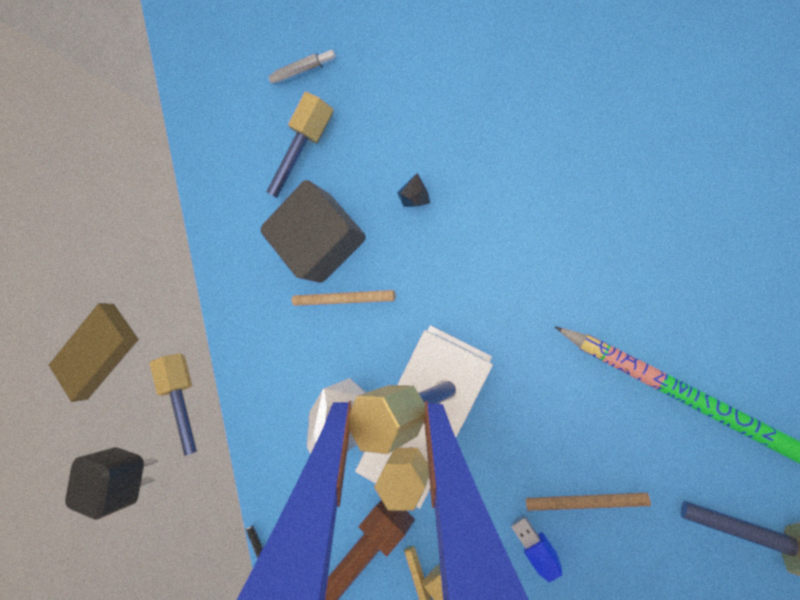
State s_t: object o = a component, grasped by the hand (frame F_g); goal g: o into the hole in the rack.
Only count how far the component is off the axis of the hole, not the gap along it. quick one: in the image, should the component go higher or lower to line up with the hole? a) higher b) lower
b
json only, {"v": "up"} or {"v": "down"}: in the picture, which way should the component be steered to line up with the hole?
{"v": "down"}
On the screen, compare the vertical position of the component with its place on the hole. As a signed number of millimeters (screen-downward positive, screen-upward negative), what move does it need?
+3.0 mm
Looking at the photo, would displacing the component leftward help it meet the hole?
Yes
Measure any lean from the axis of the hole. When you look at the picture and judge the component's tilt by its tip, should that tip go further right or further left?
The tip should go further left.
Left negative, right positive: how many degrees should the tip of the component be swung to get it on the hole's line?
-20°
